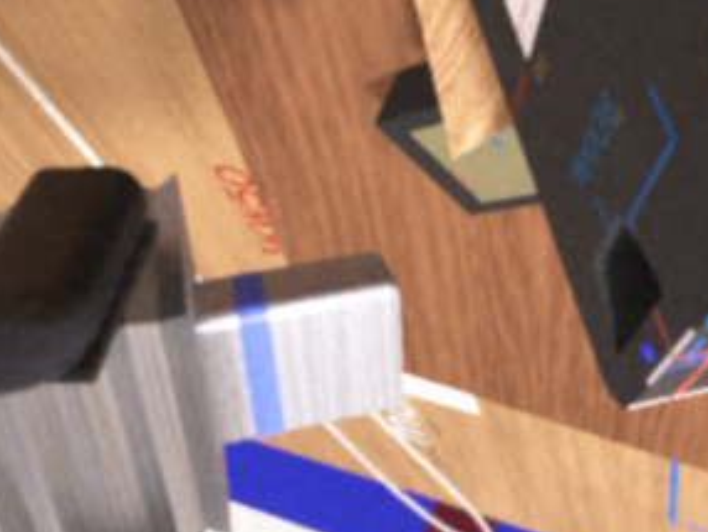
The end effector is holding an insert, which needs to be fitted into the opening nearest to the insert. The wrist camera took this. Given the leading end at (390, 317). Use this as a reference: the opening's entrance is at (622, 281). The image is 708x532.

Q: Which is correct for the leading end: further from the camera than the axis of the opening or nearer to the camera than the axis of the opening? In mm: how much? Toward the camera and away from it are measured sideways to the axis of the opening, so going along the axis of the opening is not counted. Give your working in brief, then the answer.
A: Leading end at (390, 317), opening at (622, 281)
Gap along the axis ≈ 26.9 mm
Pushed straight in, it lands at (609, 274)
Its miss has a component of 11.1 px further from the camera
Scale that way ≈ 3.07 px/mm
Offset = 11.1 / 3.07 = 3.6 mm
Answer: further, 3.6 mm

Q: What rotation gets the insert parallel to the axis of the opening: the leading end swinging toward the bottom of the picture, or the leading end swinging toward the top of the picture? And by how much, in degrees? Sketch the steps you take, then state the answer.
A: Leading end at (390, 317)
30 mm back along its center line: (121, 369)
If it were straight, that would be at (122, 371)
The difference has a component of 2.0 px toward the top of the picture
At about 9.33 px/mm, that's 2.0 / 9.33 = 0.2 mm
Its back end leans asin(0.2 / 30) = 0° that way
Answer: 0°

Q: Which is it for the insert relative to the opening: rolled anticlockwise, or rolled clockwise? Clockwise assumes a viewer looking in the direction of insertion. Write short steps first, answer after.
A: Across its leading end, its midline runs from (387, 257) to (393, 372)
Matched to the opening, that would run from (395, 286) to (386, 345)
So it's rolled about 26° anticlockwise
Answer: anticlockwise

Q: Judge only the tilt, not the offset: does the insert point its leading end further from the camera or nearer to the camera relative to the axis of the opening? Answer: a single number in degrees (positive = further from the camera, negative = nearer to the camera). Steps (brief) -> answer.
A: Leading end at (390, 317)
30 mm back along its center line: (121, 369)
If it were straight, that would be at (122, 371)
The difference has a component of 0.3 px nearer to the camera
At about 1.34 px/mm, that's 0.3 / 1.34 = 0.2 mm
Its back end leans asin(0.2 / 30) = 0° that way
Answer: 0

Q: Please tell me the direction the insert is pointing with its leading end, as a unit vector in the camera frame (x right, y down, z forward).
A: [0.97, -0.15, 0.20]
